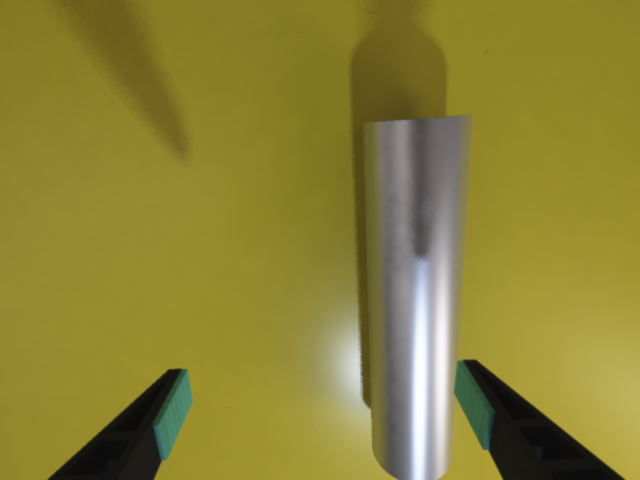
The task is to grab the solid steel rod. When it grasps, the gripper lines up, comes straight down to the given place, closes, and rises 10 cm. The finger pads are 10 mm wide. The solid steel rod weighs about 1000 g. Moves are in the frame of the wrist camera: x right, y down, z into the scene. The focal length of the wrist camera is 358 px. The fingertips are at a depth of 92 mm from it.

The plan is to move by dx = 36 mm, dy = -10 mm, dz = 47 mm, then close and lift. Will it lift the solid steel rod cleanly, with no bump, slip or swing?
Yes
